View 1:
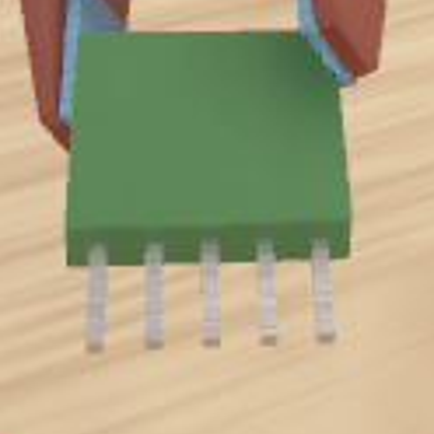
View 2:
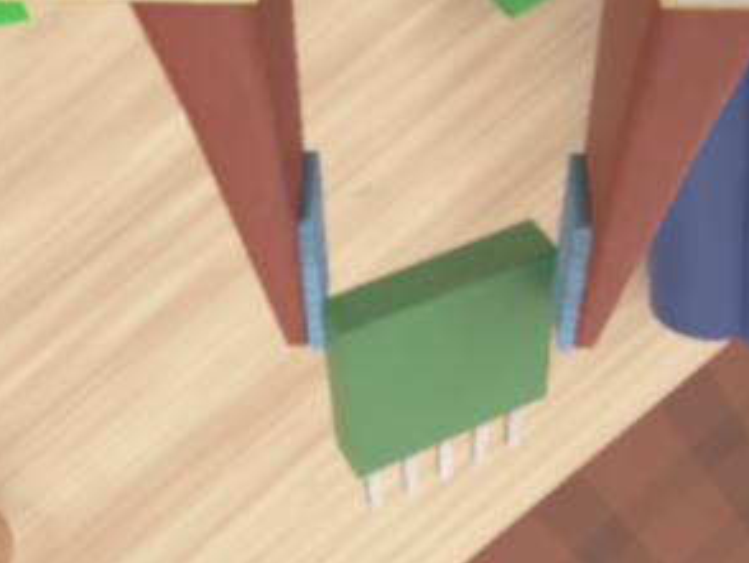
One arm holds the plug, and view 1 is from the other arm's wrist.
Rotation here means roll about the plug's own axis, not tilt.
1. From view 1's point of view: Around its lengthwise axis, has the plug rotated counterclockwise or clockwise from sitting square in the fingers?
clockwise
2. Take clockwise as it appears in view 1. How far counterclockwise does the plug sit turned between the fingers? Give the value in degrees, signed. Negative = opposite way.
-28
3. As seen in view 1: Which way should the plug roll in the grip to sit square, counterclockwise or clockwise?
counterclockwise
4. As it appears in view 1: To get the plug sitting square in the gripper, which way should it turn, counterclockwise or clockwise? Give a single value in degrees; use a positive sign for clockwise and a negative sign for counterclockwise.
-28
